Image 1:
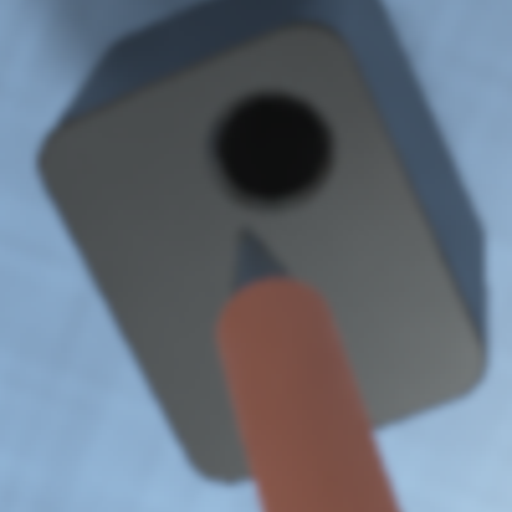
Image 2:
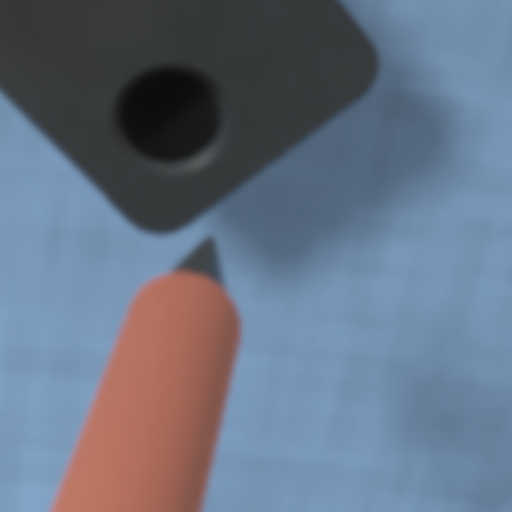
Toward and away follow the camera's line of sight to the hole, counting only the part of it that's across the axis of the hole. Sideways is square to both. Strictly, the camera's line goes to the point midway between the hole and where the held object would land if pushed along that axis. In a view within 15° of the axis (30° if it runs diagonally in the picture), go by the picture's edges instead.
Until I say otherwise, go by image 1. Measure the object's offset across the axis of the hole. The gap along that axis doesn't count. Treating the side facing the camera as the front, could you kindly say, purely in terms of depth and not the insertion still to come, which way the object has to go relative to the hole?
Toward the back

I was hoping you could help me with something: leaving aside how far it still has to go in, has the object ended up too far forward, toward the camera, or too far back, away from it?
forward

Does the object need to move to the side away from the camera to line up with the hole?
Yes

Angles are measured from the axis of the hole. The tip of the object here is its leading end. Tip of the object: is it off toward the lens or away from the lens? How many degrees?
Toward the lens, 3.3°

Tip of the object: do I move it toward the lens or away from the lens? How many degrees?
Away from the lens, 3.3°

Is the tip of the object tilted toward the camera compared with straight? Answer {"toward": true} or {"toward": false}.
{"toward": true}

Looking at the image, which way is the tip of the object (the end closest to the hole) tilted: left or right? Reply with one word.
left

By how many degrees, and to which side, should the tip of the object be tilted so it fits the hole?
14.0° to the right
